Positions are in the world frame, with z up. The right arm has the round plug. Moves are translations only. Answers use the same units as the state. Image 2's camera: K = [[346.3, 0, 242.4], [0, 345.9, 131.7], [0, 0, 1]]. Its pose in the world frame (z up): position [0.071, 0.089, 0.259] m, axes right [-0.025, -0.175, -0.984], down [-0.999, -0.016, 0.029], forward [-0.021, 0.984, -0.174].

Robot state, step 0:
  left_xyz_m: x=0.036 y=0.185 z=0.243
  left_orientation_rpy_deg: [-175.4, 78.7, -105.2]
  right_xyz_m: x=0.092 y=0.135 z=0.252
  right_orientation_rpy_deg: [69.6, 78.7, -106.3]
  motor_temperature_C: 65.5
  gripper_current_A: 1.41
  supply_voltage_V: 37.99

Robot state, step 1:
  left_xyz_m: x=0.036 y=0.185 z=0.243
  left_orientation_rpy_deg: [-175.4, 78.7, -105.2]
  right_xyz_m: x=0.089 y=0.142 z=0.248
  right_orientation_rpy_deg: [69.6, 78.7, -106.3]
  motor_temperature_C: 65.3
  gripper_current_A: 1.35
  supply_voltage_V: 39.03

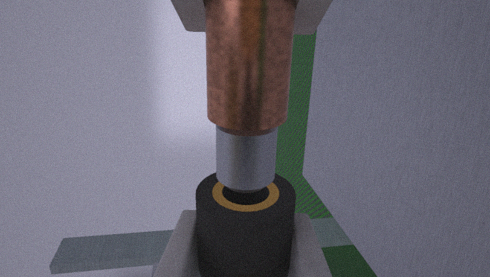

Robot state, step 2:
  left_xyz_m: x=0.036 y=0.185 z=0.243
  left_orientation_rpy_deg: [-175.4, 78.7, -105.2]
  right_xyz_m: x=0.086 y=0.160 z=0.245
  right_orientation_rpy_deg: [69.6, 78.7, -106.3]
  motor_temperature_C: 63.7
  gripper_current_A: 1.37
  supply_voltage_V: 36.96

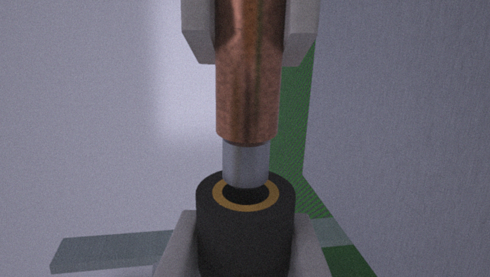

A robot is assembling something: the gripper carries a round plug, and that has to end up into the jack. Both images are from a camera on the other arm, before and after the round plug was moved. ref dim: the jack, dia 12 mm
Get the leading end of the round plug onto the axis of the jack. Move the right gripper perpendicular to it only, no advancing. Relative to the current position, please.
x=0.000 y=0.000 z=0.000

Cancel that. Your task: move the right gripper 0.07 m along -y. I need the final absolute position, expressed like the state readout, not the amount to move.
x=0.086 y=0.090 z=0.245

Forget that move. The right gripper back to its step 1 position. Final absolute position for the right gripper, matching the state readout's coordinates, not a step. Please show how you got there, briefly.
Now at x=0.086 y=0.160 z=0.245
Move by x=0.003 y=-0.018 z=0.003
x: 0.086 + 0.003 = 0.089
y: 0.160 - 0.018 = 0.142
z: 0.245 + 0.003 = 0.248
Answer: x=0.089 y=0.142 z=0.248
